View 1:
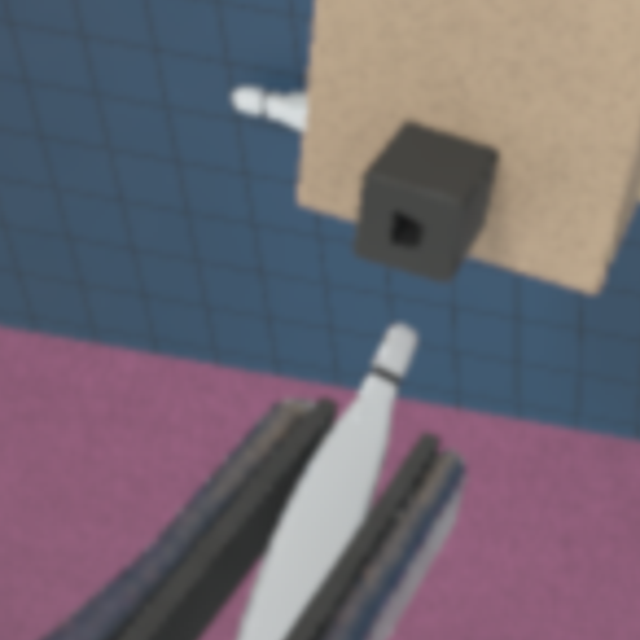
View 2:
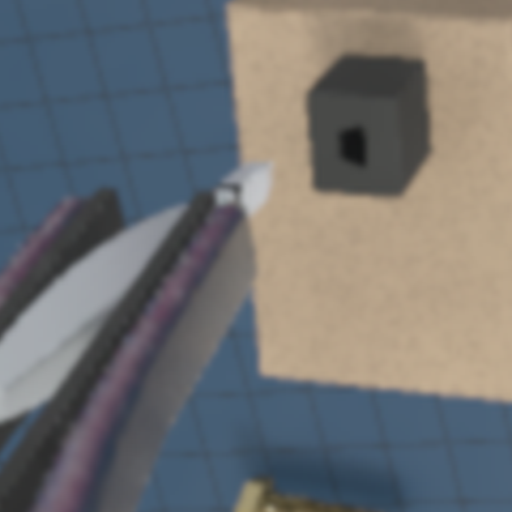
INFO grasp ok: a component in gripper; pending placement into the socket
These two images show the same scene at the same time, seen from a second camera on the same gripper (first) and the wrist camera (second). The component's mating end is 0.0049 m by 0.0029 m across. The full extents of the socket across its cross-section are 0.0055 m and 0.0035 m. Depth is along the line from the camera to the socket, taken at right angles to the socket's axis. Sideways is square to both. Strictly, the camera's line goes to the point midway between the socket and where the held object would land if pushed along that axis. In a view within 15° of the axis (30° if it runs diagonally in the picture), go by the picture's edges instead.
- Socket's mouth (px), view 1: (406,231)
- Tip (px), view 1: (402,335)
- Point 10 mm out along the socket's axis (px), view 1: (360,299)
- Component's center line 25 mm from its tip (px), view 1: (297,582)
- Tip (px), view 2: (262,173)
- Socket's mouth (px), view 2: (352,146)
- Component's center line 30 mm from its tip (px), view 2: (25,367)
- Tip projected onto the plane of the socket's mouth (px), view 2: (310,122)
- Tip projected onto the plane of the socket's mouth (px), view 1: (448,262)
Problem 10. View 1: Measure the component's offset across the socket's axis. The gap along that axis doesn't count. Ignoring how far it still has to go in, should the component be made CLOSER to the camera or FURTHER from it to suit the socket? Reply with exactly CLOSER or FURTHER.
CLOSER
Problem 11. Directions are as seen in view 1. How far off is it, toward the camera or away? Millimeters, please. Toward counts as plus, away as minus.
-1.3 mm
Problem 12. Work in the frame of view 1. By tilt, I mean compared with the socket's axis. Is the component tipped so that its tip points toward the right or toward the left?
Its tip points toward the left.
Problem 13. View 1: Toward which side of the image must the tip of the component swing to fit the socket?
Right
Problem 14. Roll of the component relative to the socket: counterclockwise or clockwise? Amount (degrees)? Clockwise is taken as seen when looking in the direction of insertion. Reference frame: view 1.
Hard to tell from this view: probably between 24 deg clockwise and 3 deg counterclockwise. A closer look or another angle would help.
